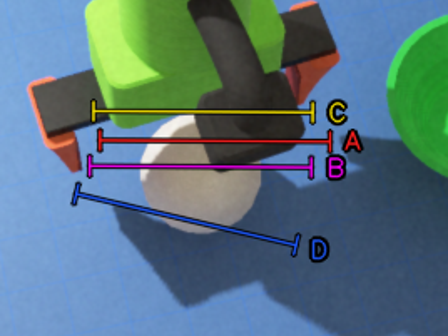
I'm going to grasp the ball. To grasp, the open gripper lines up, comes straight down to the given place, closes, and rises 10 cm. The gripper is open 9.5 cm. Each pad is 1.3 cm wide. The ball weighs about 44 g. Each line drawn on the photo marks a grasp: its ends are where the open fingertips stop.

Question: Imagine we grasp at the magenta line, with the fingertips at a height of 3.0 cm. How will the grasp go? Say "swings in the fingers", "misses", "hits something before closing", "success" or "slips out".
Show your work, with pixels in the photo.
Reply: Open fingertips: (89, 165) and (311, 167)
Way in: clear.
The fingers overlap it by 2.2 cm from their tips.
Width at the pads: 5.0 cm
Once gripped, the pads press on it about 10° from head-on.
Weight: about 44 g
Center of mass: (200, 173), 0.2 cm horizontally from the middle of where it's gripped
The pads can hold that.
Answer: success
